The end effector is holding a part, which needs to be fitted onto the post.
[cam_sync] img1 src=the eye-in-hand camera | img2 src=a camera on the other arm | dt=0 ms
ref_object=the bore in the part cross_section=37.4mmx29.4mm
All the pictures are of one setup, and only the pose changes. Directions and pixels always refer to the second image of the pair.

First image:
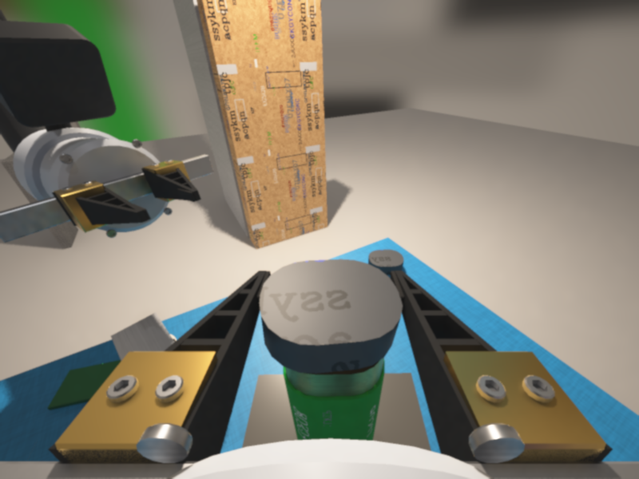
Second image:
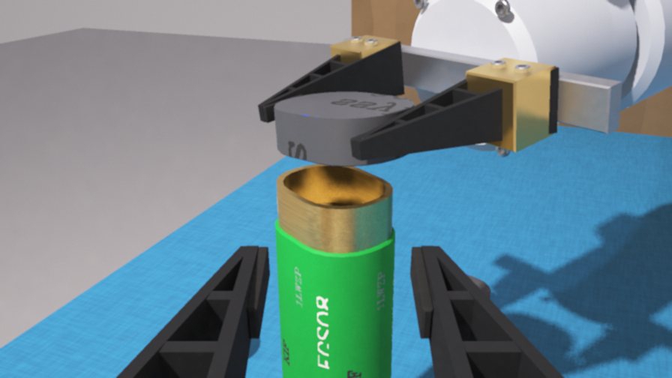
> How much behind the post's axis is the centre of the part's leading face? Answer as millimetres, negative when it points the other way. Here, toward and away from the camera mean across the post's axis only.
1
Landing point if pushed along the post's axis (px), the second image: (345, 182)
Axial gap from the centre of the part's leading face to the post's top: 11 mm

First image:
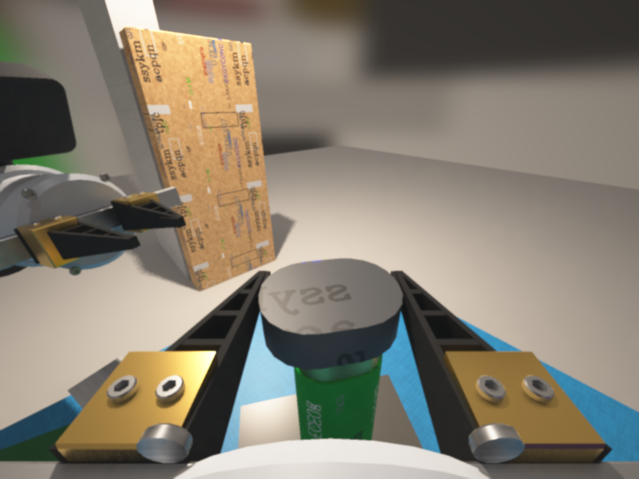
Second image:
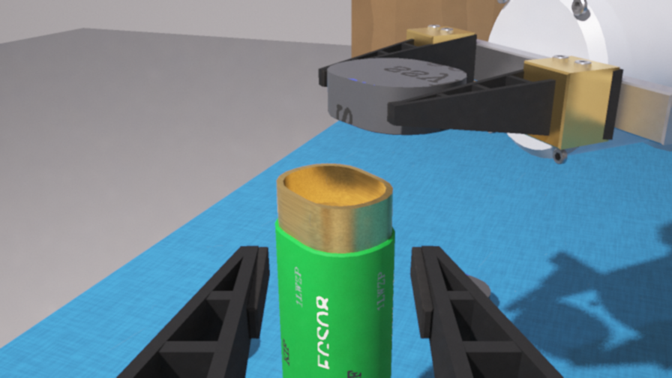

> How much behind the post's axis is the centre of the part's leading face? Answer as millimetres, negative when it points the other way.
5
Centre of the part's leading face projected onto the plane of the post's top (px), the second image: (392, 178)
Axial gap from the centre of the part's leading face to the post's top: 20 mm

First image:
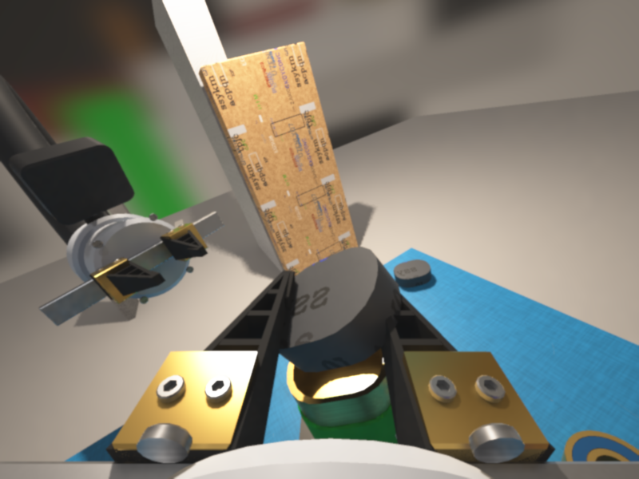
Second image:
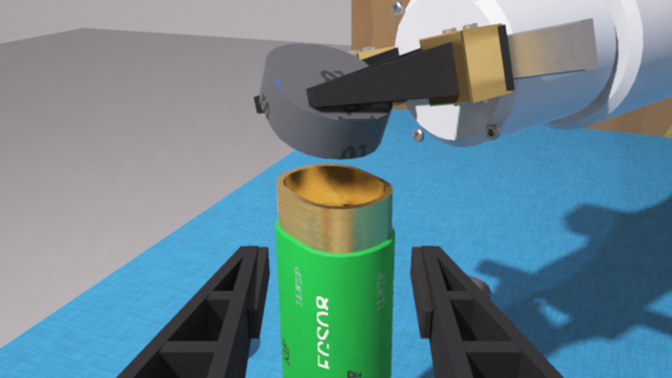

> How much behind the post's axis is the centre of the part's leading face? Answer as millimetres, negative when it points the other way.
6
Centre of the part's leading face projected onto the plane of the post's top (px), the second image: (320, 177)
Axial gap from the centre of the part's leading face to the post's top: 19 mm

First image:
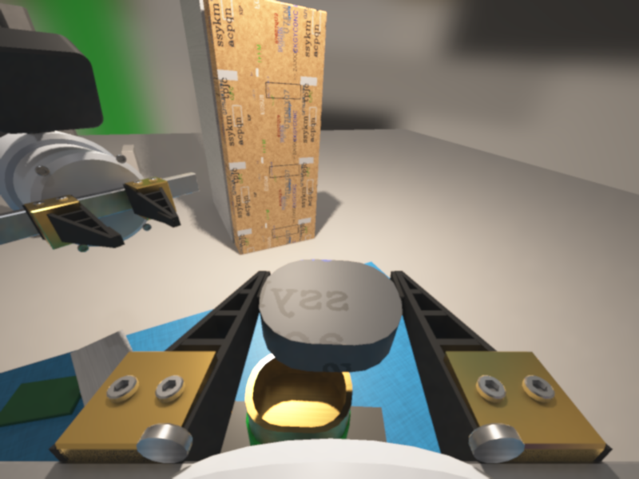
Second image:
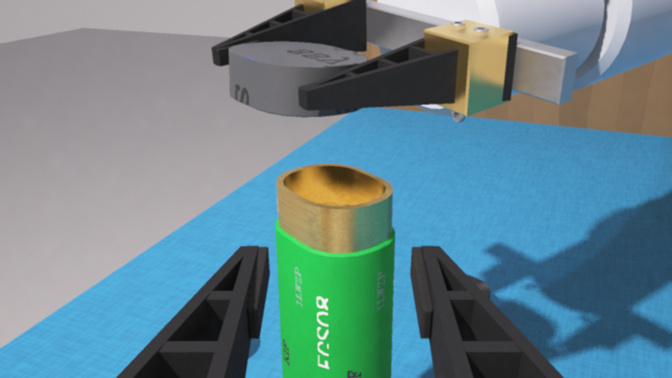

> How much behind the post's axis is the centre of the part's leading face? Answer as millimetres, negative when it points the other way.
3
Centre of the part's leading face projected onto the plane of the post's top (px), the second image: (299, 181)
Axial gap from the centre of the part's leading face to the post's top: 25 mm

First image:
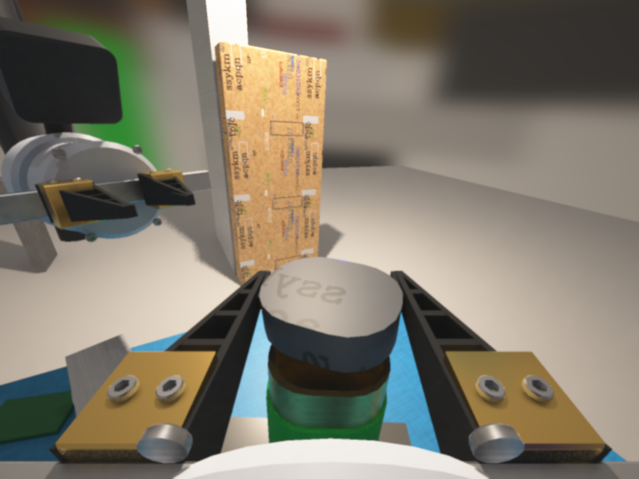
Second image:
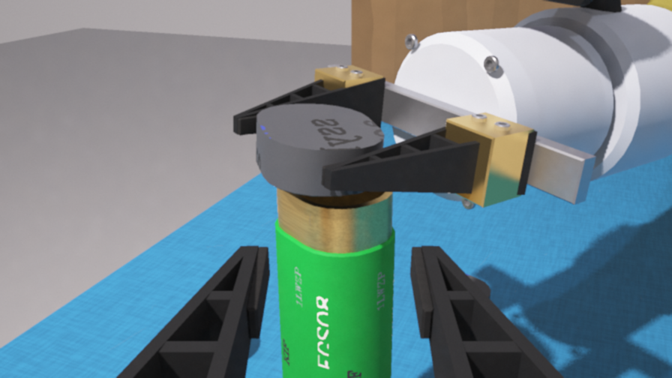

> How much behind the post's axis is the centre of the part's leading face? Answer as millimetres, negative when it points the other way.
-4
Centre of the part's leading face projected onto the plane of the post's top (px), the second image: (317, 189)
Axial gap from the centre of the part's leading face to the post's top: 7 mm

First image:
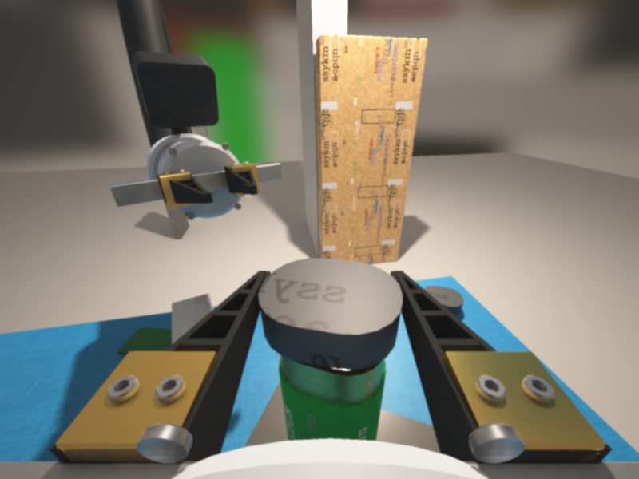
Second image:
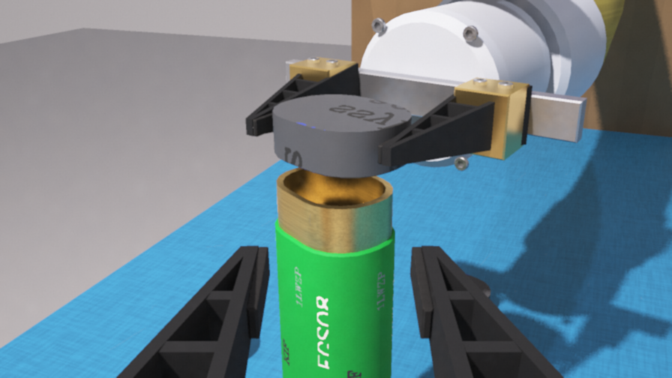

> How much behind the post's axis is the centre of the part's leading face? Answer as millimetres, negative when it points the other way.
2
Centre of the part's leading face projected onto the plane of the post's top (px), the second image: (341, 181)
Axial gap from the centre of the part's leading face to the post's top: 9 mm
